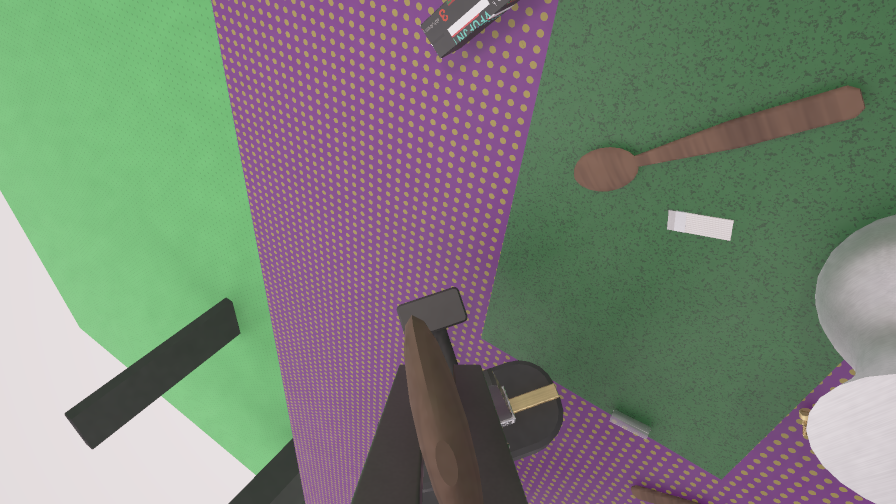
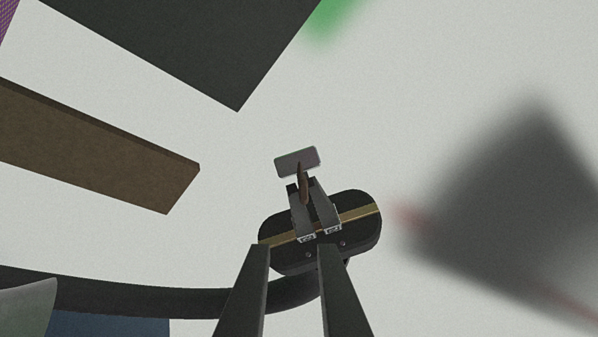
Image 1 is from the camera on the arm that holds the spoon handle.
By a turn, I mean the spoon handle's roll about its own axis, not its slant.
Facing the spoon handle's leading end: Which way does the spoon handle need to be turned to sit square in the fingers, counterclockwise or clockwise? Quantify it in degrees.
16 degrees counterclockwise
